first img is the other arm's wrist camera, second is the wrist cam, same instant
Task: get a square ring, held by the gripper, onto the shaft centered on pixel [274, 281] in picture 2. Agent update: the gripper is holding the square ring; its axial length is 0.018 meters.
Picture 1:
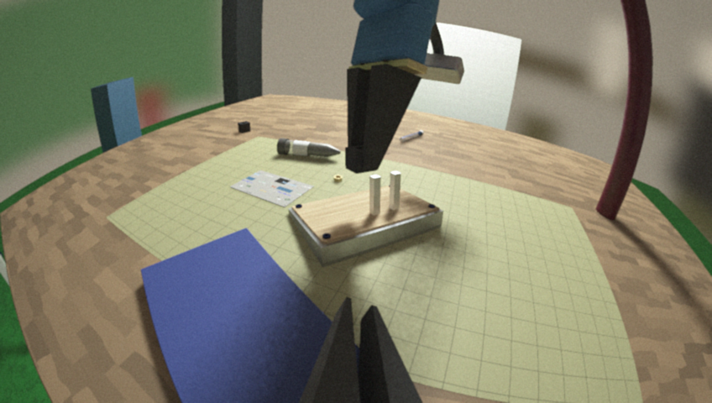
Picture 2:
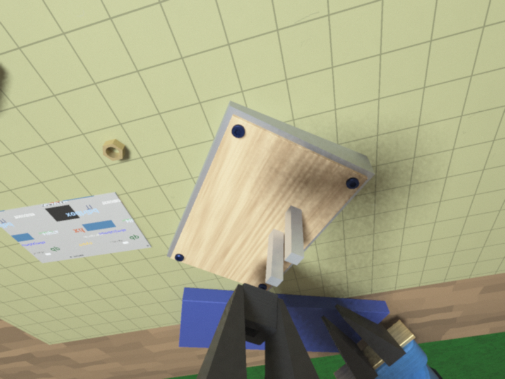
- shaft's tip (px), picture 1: [375, 176]
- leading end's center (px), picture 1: [360, 169]
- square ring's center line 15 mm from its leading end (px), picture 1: [360, 152]
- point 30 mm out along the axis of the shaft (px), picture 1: [375, 141]
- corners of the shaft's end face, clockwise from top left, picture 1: [369, 175], [376, 174], [381, 176], [374, 178]
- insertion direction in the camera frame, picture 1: [0.01, 0.92, 0.40]
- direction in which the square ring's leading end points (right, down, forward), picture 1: [0.01, 0.92, 0.40]
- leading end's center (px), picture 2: [253, 297]
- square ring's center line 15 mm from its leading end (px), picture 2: [250, 325]
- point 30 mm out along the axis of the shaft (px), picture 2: [271, 339]
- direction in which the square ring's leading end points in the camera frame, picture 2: [0.10, -0.60, 0.79]
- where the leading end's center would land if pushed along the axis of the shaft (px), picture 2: [254, 287]
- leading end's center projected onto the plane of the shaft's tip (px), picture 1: [360, 176]
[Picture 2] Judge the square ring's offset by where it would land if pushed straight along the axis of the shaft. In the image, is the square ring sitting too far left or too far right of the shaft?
Left
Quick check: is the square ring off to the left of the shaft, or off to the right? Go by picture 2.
It's off to the left.
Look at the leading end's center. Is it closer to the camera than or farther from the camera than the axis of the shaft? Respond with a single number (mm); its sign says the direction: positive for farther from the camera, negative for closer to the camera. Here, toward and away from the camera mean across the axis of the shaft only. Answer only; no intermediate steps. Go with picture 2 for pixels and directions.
7.0
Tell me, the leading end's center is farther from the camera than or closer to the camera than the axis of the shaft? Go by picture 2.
farther
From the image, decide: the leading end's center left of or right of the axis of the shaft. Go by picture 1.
left
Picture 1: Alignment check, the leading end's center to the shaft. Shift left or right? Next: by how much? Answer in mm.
right, 12.3 mm
